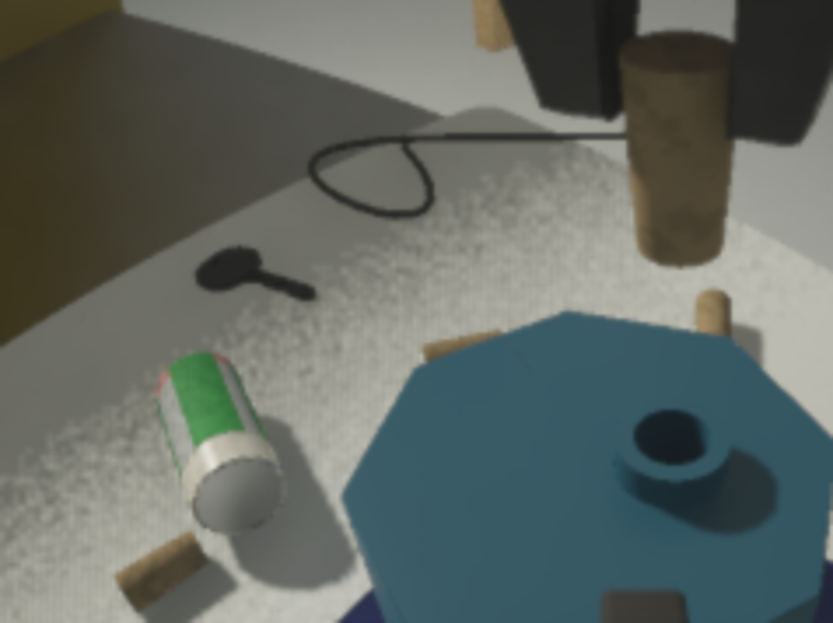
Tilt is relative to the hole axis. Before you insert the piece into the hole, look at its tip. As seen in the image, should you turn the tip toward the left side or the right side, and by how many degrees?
The left side, 3 degrees

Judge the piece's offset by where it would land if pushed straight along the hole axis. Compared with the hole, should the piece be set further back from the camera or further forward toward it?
Further back

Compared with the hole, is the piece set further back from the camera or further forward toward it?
Further forward
